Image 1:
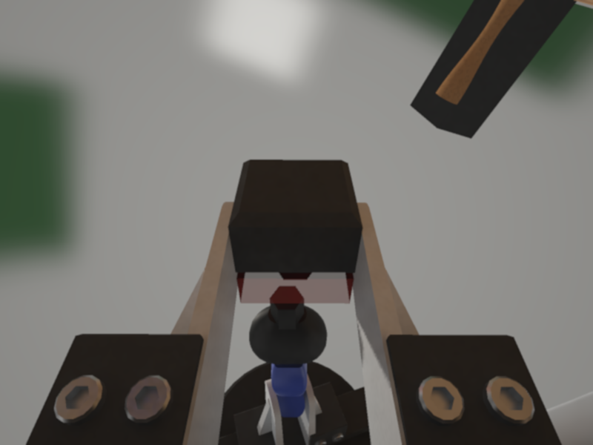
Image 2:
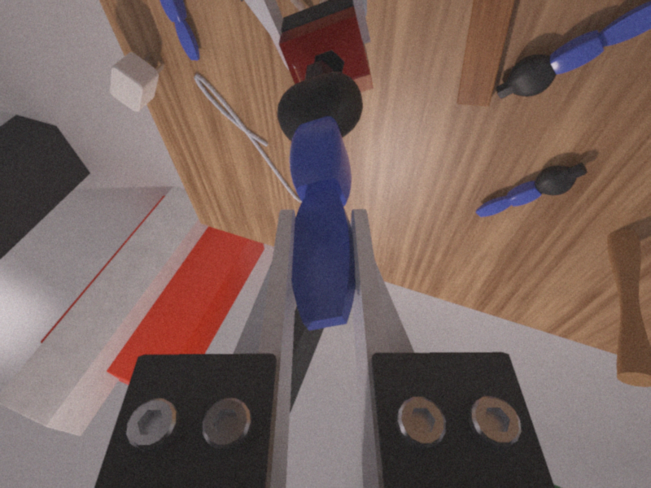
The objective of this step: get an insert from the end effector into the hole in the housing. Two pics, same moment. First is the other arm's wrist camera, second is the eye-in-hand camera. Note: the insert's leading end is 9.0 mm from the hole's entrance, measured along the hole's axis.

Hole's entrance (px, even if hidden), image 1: [295, 265]
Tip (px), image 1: [286, 297]
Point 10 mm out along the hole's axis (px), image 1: [295, 291]
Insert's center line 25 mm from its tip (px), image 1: [288, 346]
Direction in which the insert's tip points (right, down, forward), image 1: [0.00, -0.75, -0.67]
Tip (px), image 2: [318, 74]
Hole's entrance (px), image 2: [328, 67]
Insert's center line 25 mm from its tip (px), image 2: [320, 123]
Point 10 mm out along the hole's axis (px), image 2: [328, 82]
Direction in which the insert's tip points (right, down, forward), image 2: [-0.02, -0.78, 0.63]
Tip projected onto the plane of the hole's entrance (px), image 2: [318, 61]
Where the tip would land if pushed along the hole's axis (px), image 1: [286, 273]
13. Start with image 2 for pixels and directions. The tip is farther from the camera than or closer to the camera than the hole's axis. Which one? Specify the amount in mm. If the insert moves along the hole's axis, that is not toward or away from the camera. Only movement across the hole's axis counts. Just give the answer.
2.0 mm closer
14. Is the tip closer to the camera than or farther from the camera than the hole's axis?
Closer
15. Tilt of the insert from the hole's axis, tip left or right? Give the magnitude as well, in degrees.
1° left
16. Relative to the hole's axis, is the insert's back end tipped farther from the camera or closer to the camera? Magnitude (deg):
1° farther
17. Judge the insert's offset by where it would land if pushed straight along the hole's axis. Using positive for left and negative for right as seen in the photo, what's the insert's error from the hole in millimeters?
+2.9 mm
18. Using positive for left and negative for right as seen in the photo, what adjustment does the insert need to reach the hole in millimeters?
-2.9 mm
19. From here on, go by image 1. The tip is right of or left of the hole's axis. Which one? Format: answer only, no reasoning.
Left
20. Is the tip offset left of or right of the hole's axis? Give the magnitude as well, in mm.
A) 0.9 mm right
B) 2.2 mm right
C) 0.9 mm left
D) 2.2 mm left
D
